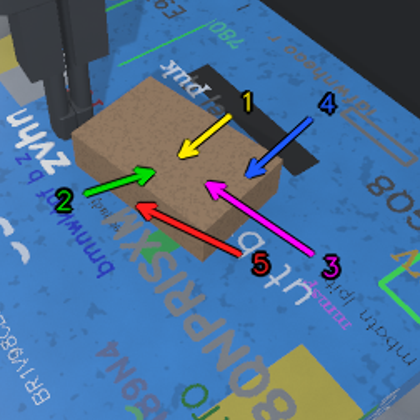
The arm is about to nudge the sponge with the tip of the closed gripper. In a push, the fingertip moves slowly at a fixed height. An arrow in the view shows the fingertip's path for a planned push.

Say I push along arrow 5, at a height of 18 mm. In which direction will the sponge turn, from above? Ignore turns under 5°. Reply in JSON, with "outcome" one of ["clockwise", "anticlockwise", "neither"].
{"outcome": "clockwise"}
